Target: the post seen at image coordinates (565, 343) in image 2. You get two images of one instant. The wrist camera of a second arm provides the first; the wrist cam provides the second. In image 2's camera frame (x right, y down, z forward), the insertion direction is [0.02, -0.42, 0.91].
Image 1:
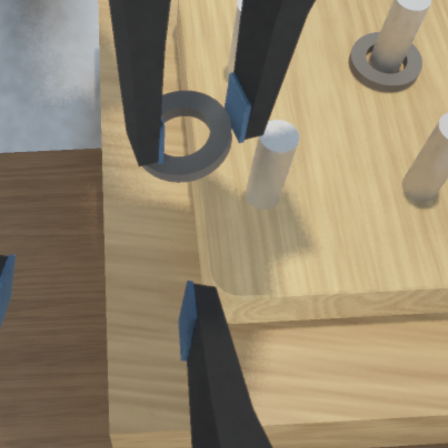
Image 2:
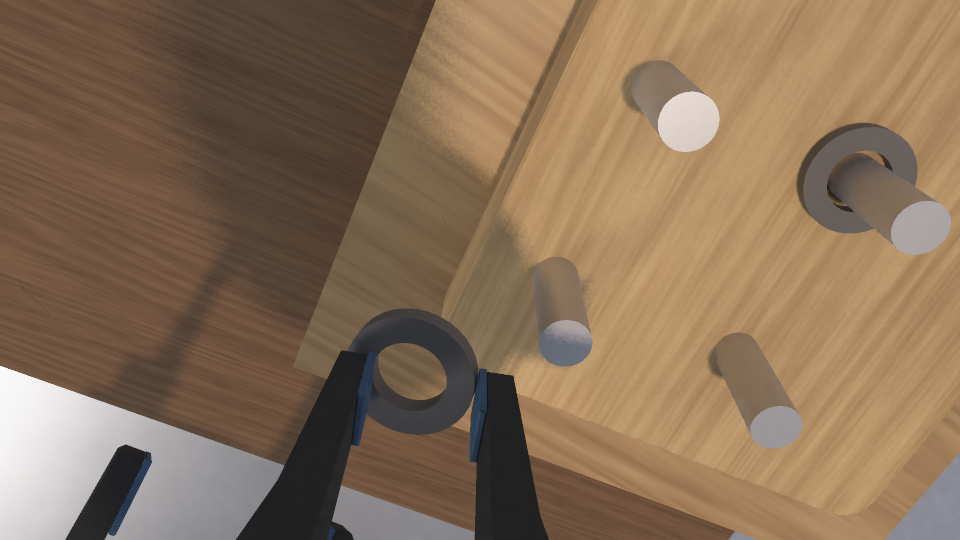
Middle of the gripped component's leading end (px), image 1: (182, 140)
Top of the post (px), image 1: (279, 135)
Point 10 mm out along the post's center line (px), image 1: (285, 114)
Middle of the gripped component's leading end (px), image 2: (414, 367)
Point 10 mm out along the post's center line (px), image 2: (569, 368)
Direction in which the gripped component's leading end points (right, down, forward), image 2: [0.19, -0.38, 0.91]
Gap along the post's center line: 14.2 mm
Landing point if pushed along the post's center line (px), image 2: (421, 331)
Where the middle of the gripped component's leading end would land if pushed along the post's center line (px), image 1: (180, 169)
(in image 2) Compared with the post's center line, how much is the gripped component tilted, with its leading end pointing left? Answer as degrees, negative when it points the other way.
-9
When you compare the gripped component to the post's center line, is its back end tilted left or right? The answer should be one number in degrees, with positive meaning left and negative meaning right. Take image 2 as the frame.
9
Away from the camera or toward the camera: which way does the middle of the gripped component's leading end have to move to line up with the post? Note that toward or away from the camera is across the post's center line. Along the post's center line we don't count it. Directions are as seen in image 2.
Away
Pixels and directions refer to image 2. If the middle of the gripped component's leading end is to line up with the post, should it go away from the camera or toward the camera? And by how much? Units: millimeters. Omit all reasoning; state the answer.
Away, 2.3 mm
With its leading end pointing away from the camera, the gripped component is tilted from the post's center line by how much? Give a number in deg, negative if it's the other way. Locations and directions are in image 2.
2
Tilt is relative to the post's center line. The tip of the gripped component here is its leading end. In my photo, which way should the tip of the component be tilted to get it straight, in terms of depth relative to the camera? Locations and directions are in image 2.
Toward the camera
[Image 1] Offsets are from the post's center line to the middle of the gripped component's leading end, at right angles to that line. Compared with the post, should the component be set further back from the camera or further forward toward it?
Further back
